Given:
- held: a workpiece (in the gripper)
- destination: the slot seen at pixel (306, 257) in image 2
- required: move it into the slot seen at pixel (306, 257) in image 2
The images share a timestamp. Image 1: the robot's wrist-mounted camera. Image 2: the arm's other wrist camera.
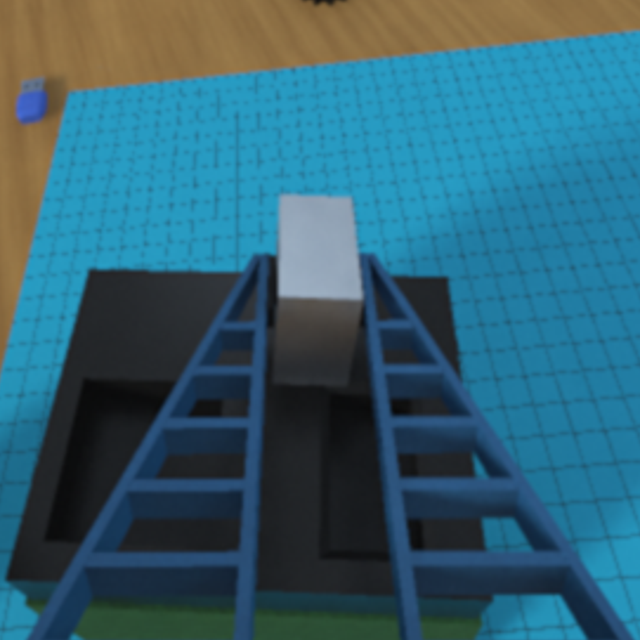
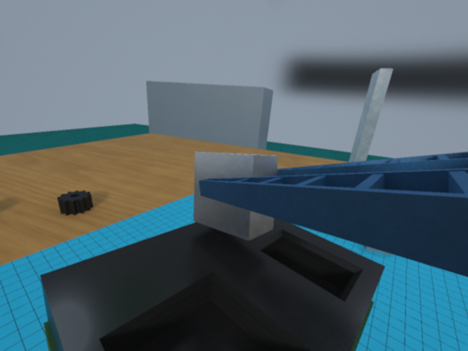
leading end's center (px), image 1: [308, 329]
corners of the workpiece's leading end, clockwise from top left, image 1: [274, 279], [339, 282], [347, 386], [272, 383]
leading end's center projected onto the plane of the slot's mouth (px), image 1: [308, 341]
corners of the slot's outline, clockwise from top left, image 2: [259, 246], [283, 232], [355, 268], [339, 294]
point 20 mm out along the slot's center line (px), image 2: [319, 208]
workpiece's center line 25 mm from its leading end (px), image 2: [234, 161]
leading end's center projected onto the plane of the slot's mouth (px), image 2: [230, 237]
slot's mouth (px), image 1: [373, 464]
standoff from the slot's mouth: 5.7 mm
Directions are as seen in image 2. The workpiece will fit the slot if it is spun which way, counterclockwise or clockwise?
clockwise
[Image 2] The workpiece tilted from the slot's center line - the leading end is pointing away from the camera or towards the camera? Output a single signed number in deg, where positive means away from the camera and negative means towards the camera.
-8
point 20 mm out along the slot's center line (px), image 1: [381, 426]
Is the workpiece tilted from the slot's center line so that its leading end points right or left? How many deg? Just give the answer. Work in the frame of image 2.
right, 7°
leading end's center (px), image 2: [231, 225]
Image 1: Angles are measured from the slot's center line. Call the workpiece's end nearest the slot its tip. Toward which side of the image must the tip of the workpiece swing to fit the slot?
Right
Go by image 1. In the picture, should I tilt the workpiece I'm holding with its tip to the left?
No
